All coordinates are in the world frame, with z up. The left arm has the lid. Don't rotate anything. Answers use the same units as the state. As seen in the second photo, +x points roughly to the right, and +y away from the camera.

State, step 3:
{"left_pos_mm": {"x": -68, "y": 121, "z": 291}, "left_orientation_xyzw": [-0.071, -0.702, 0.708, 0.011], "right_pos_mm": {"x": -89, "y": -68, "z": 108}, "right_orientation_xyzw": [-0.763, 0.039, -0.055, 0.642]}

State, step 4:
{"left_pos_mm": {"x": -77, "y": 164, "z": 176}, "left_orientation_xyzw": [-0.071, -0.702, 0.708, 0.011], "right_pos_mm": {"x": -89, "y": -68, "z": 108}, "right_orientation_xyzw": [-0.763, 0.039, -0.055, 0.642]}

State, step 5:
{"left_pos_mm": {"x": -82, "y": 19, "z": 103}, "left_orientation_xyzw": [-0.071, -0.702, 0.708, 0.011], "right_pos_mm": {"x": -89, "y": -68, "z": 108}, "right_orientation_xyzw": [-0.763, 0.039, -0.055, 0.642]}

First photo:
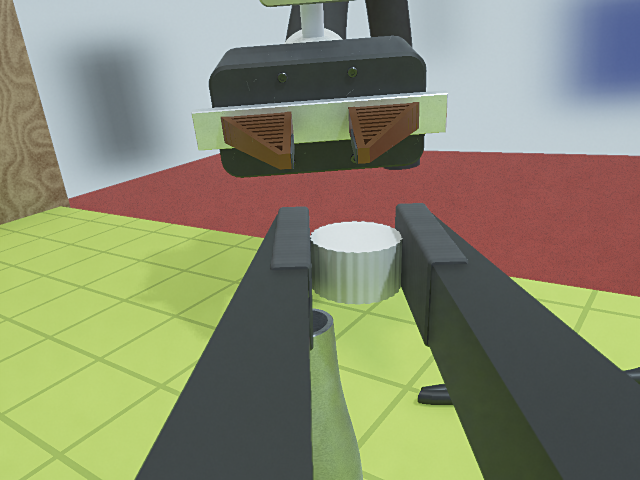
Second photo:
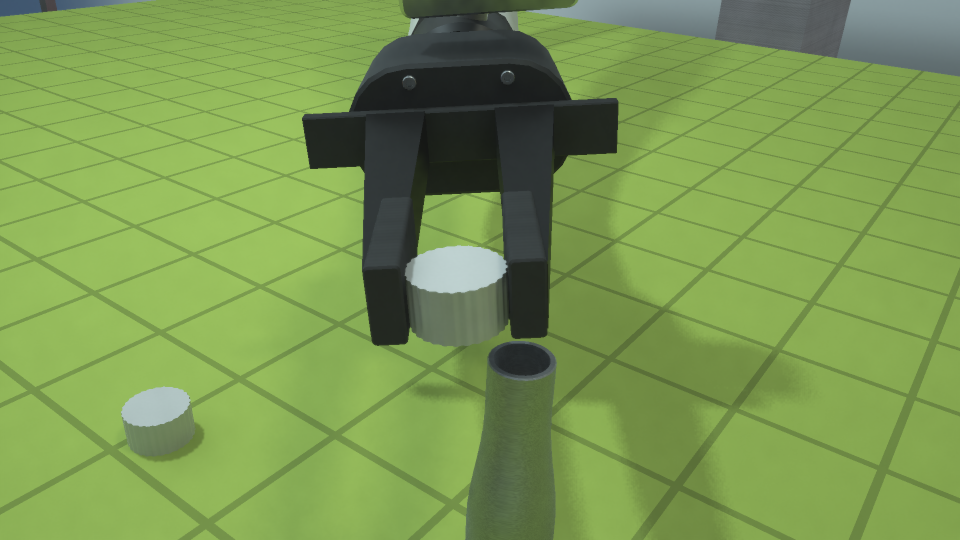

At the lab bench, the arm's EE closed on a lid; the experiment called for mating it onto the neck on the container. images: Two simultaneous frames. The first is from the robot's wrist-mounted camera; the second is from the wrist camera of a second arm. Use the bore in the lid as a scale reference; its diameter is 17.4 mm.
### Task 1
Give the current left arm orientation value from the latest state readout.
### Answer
[-0.071, -0.702, 0.708, 0.011]
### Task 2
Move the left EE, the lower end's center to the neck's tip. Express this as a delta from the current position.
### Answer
{"x": 15, "y": -3, "z": -10}
